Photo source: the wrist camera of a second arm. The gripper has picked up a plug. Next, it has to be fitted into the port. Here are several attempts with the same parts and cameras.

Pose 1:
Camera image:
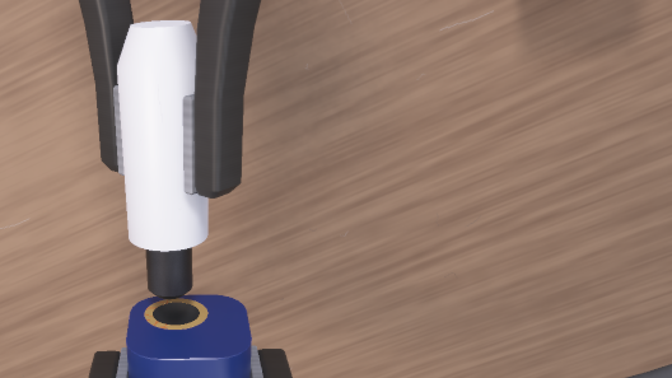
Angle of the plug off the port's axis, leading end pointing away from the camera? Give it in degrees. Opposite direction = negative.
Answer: 1

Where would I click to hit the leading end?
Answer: (170, 291)

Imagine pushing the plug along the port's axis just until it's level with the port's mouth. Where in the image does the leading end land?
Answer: (170, 308)

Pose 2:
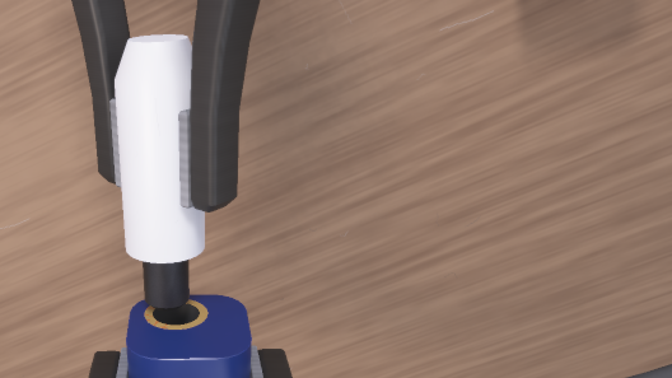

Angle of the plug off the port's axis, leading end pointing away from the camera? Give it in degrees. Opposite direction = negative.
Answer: 0

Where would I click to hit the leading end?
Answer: (167, 303)

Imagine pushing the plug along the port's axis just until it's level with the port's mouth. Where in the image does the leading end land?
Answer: (167, 310)
